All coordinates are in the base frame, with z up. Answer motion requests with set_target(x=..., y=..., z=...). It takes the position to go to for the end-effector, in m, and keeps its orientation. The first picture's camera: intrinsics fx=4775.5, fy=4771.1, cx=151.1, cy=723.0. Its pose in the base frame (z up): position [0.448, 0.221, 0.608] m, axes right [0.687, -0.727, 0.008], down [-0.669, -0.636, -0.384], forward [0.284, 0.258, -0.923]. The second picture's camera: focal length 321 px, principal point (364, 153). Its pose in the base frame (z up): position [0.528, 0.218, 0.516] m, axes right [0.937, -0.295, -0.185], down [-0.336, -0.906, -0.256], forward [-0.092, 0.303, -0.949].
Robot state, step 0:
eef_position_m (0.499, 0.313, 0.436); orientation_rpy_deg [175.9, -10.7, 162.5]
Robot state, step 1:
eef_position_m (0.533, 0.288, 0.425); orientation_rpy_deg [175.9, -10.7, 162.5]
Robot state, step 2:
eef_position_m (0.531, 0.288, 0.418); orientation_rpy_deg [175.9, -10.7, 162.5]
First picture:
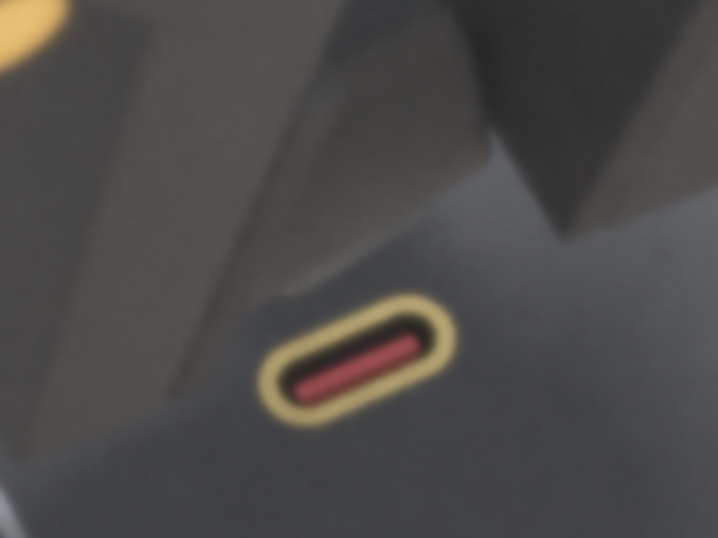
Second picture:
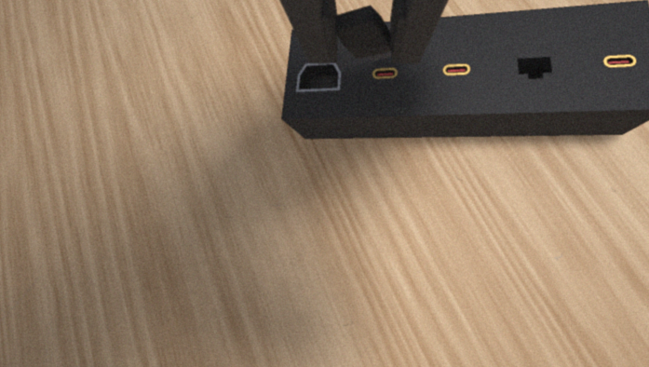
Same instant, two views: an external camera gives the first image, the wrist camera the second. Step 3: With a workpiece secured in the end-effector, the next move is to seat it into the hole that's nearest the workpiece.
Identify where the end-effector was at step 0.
(0.499, 0.313, 0.436)
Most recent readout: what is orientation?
[175.9, -10.7, 162.5]
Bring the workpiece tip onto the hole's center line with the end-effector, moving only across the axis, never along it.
set_target(x=0.531, y=0.287, z=0.418)
